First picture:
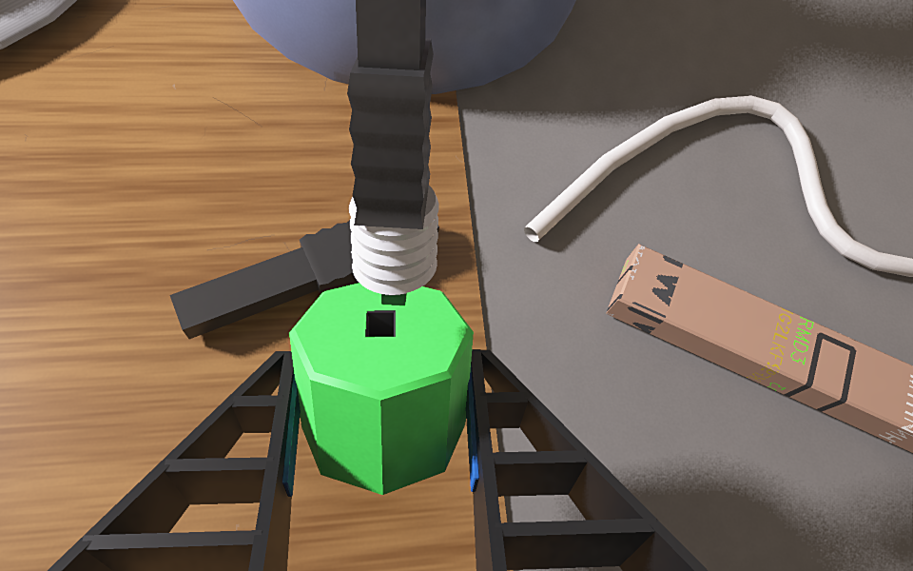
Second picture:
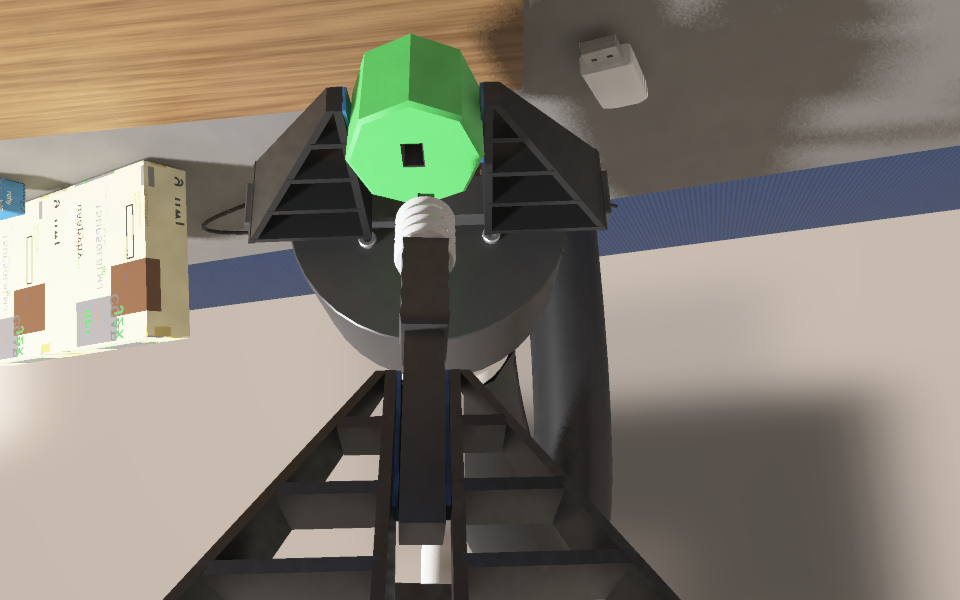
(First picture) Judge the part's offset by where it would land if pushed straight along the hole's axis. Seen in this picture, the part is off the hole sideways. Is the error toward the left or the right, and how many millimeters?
Toward the right, 2.3 mm
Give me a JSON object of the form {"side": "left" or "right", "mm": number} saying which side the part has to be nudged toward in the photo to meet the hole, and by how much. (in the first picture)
{"side": "left", "mm": 2.3}
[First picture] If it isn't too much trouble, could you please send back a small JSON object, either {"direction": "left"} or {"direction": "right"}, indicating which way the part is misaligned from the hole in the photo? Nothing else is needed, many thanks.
{"direction": "right"}
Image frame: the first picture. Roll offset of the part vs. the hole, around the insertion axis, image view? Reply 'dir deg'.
cw 5.6
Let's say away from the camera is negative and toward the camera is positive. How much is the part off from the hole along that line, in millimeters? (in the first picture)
+4.4 mm
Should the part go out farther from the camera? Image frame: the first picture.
Yes
